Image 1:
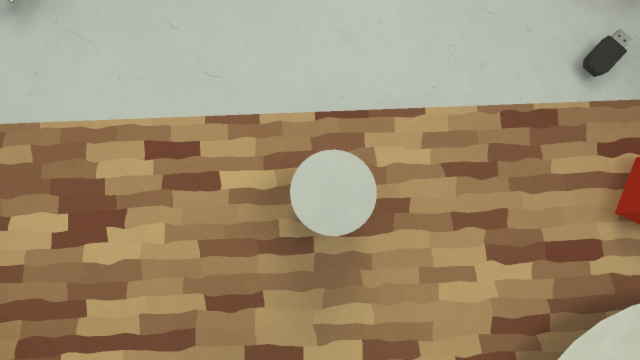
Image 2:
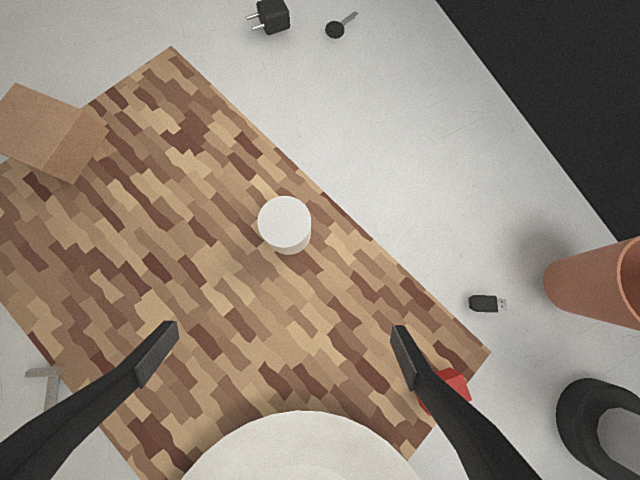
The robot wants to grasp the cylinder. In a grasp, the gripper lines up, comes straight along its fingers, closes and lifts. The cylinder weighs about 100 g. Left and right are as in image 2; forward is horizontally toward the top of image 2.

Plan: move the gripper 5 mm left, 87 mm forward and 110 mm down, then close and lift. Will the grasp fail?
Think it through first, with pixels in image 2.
Open fingertips: (243, 215) and (344, 218)
Their height above the table: 52 mm
Way in: clear.
The fingers overlap it by 4 mm from their tips.
Width at the pads: 50 mm
Once gripped, the pads press on it head-on.
Weight: about 100 g
Center of mass: (286, 227)
The pads can hold that.
Answer: No

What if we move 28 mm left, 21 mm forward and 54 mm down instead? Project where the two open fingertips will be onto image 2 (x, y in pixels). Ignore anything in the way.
(181, 283) and (323, 287)

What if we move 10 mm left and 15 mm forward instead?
(159, 294) and (367, 299)

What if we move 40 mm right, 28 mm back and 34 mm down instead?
(274, 368) and (440, 371)

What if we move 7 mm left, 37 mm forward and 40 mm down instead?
(206, 258) and (357, 262)
